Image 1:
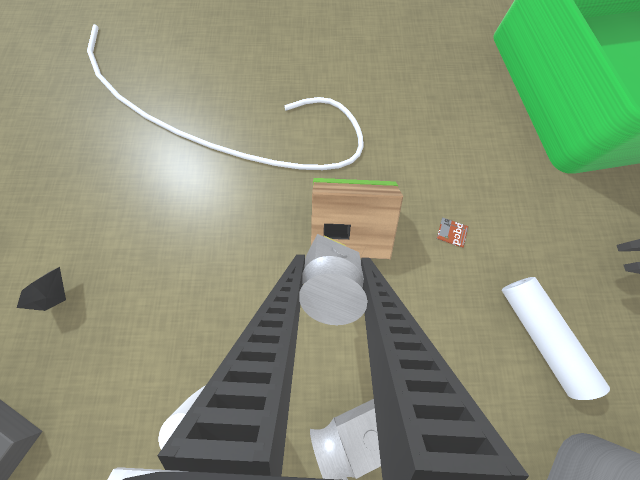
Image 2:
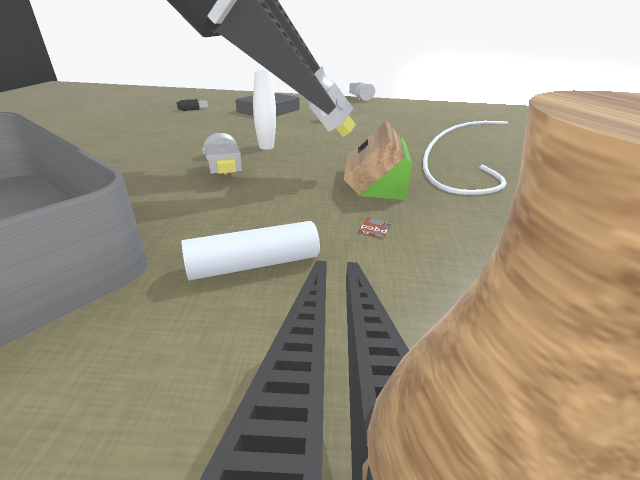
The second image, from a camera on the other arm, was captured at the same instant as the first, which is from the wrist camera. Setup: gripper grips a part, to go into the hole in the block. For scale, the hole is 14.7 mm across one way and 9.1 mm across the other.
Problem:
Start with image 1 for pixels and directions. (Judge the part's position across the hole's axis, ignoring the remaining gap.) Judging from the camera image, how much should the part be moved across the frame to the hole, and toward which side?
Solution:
3 mm toward the right
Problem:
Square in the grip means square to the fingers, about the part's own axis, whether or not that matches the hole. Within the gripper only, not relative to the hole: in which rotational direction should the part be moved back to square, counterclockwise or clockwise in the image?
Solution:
Counterclockwise
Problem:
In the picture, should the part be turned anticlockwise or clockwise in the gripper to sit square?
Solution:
anticlockwise
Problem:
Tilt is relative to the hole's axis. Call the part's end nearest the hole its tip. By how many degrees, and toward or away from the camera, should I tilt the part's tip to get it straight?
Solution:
5 degrees, toward the camera.
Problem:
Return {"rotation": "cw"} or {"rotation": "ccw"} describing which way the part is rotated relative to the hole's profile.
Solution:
{"rotation": "cw"}
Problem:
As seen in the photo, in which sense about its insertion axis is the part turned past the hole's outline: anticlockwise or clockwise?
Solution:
clockwise
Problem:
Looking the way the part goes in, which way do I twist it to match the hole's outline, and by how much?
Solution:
Counterclockwise, 23°
